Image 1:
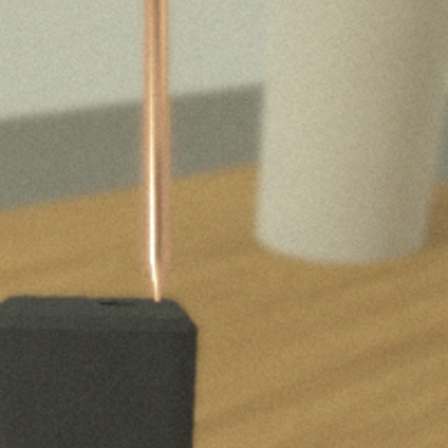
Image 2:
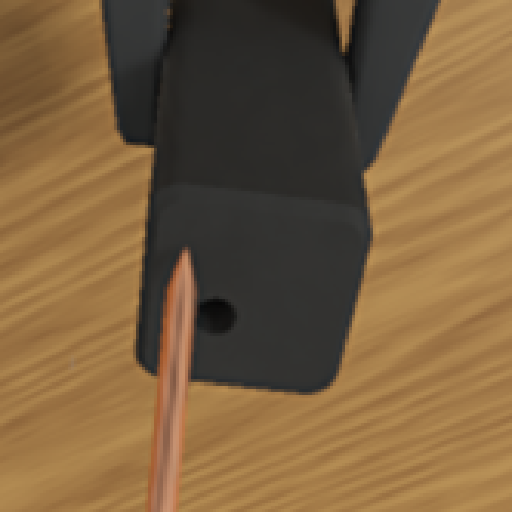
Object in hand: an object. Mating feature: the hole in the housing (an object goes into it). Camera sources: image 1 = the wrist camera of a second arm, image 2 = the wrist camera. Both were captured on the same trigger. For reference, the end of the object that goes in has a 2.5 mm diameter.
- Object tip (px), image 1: (157,301)
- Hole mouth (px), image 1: (118,303)
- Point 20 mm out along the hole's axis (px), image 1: (123,74)
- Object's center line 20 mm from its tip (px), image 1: (156,113)
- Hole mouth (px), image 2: (215,316)
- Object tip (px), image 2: (186,248)
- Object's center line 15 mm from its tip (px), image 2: (169,424)
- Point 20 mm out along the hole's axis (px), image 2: (211,466)
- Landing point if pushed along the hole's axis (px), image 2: (186,242)
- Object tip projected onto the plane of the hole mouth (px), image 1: (157,312)
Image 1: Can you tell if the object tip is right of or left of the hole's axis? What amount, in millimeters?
Right, 4 mm
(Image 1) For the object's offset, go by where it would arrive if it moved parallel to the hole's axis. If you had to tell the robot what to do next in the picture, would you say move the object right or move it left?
I'd say move it left.
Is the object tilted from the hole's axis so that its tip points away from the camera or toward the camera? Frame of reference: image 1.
Toward
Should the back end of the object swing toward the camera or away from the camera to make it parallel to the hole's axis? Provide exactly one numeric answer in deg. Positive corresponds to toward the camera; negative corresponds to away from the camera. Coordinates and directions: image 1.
35
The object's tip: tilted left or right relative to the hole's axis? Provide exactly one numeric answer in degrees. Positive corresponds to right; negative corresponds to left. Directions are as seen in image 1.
1
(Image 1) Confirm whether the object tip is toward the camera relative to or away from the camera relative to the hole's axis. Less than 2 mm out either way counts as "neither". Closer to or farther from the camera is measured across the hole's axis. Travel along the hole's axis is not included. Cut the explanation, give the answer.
Toward
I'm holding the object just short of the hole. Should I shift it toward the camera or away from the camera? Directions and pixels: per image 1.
I should shift it away from the camera.
